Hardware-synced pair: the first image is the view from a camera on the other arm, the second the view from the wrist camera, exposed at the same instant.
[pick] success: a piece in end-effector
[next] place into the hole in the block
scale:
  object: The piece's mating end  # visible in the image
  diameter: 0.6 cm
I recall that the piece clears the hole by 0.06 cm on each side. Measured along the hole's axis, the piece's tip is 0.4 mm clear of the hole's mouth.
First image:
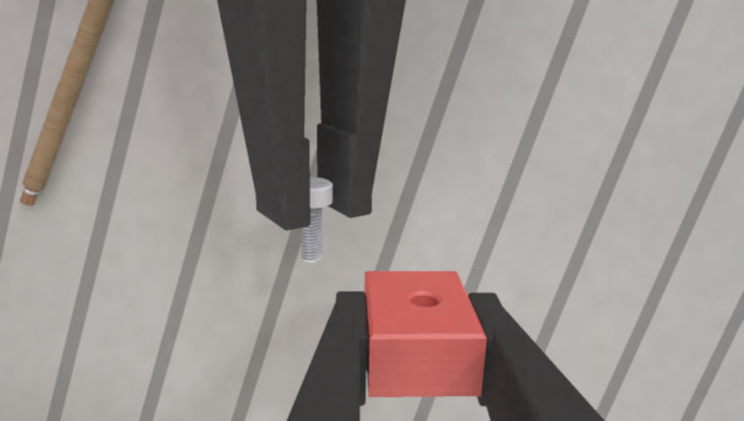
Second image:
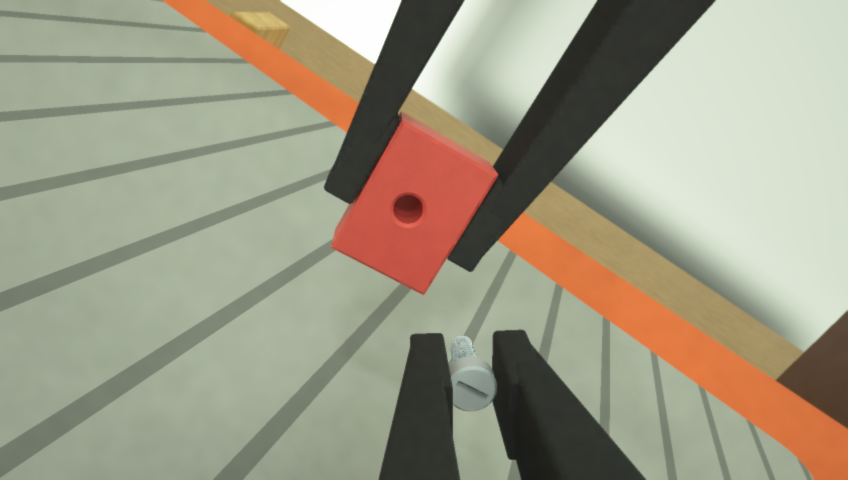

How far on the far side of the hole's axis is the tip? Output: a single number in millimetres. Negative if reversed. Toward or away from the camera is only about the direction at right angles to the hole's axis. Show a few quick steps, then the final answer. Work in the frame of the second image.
The second image: tip at [461, 345], hole at [408, 210]
The first image: tip at [311, 258], hole at [424, 298]
Let g be the gap along the axis, d the offset away from the second image's camera, and s the offset to the right in the second image
s ≈ 6.7 mm
In the second image it looks 35.6 mm out along the axis: 0.27 g + 0.96 d - 0.08 s = 35.6
In the first image it looks 9.2 mm out along the axis: 0.89 g + 0.3 d - 0.34 s = 9.2
Solving: g = 0.2 mm, d = 37.6 mm
Final answer: +37.6
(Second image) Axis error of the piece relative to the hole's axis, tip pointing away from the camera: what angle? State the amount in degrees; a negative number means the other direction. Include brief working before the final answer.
If it were straight, the piece would be seen about 28° from end-on
It's seen about 26° from end-on
Its rear end leans 28 - 26 = 2° closer to the camera, so its tip points farther from the camera
Final answer: +2
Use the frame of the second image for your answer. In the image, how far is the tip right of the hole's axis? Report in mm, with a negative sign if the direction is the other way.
+6.7
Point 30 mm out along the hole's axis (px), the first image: [431, 183]
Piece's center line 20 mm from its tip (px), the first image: [311, 191]
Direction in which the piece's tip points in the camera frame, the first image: [-0.04, 0.94, 0.35]
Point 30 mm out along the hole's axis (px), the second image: [412, 252]
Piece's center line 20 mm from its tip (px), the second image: [470, 384]
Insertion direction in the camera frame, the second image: [-0.06, -0.32, 0.95]
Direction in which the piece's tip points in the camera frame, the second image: [-0.06, -0.29, 0.95]
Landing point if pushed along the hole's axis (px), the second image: [461, 344]
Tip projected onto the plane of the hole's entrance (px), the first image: [311, 259]
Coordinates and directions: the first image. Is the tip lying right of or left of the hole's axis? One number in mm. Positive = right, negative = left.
-30.4
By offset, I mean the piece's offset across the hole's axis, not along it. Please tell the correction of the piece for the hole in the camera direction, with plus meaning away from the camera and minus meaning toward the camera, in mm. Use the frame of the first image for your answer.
-23.1 mm
